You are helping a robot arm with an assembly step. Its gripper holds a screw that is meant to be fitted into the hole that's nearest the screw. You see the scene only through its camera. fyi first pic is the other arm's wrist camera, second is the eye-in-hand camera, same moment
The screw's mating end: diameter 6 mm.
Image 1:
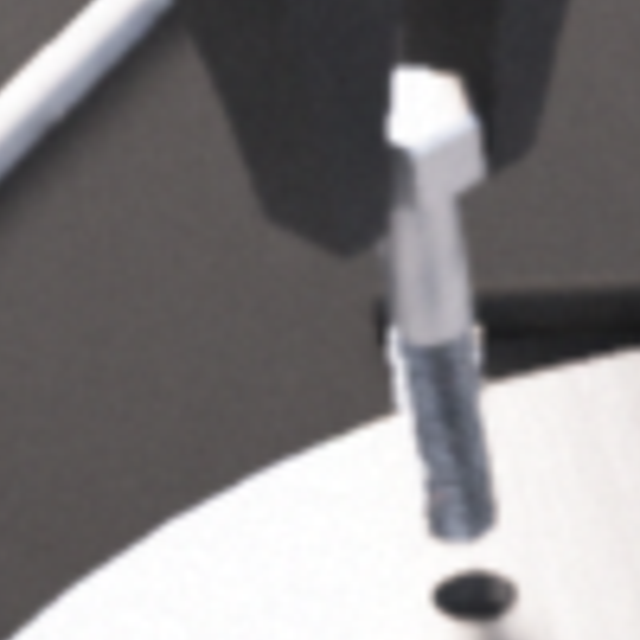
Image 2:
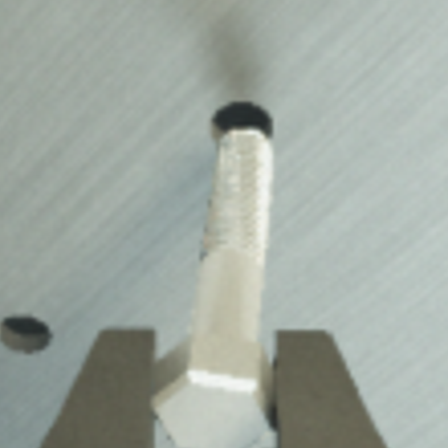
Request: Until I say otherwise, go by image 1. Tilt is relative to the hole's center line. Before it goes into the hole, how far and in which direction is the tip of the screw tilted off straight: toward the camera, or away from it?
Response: 3° away from the camera

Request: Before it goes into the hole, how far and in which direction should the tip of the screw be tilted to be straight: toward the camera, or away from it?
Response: 3° toward the camera

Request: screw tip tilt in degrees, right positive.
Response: 4

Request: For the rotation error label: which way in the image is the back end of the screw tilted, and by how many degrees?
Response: Left, 4°

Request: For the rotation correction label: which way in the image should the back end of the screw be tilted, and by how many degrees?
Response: Right, 4°

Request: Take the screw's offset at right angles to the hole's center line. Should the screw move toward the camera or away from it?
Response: toward

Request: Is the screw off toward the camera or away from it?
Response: away
